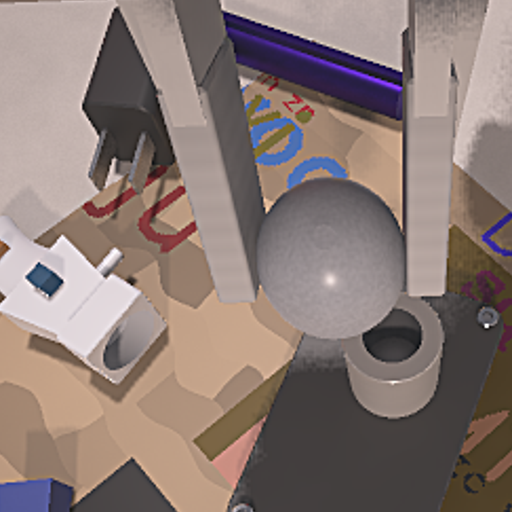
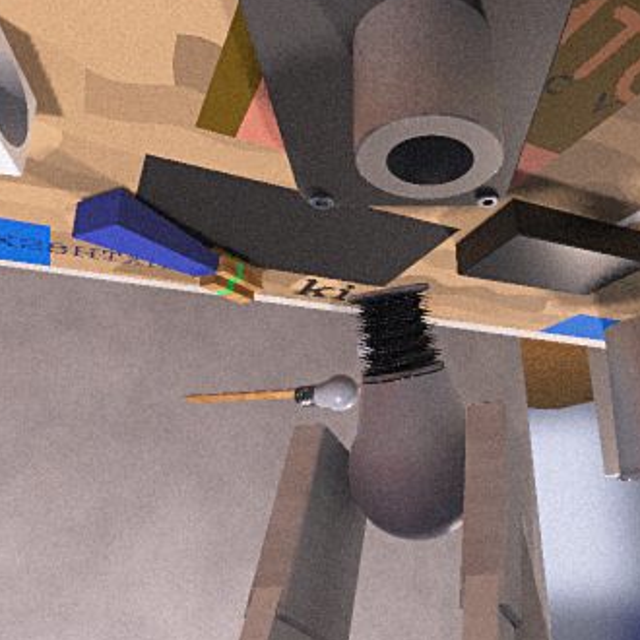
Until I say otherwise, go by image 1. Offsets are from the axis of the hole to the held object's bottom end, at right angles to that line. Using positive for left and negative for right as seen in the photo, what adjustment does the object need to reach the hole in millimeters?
-9.5 mm

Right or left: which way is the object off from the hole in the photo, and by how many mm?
Left, 9.5 mm

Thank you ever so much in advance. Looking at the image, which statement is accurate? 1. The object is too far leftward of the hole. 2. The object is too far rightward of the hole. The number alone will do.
1

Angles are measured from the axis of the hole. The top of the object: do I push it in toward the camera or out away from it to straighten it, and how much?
Out away from the camera, 20.1 degrees

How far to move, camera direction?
2.4 mm away from the camera.
